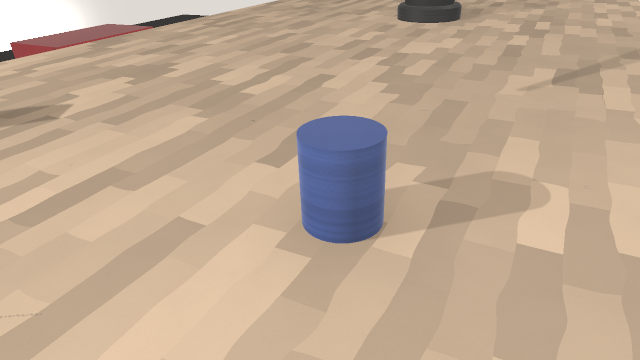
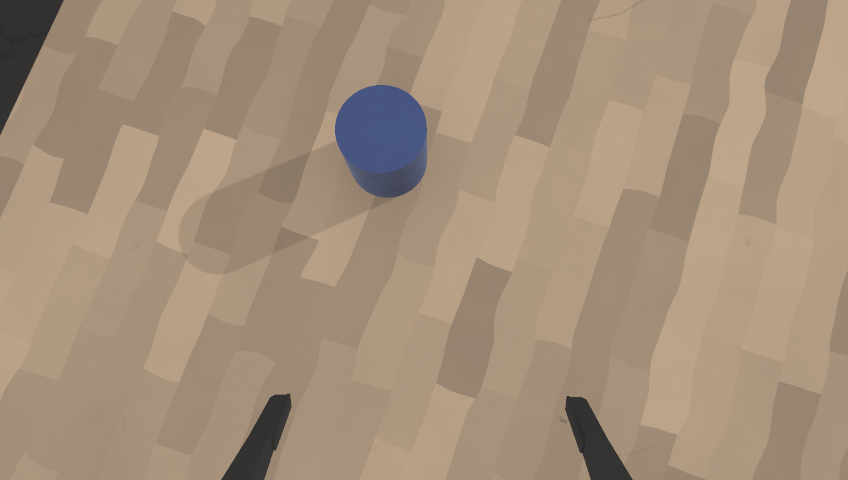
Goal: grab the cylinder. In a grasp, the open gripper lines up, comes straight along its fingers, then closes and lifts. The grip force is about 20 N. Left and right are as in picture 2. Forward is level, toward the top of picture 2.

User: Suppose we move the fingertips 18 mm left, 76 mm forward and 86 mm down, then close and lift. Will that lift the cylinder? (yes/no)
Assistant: no

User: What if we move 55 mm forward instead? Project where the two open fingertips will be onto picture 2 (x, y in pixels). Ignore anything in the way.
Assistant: (298, 195) and (557, 196)

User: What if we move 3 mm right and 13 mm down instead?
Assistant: (311, 395) and (564, 397)

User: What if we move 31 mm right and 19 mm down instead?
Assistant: (412, 392) and (656, 394)

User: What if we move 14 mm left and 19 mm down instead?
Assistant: (256, 392) and (501, 394)

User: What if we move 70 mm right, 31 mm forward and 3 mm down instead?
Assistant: (552, 283) and (815, 285)
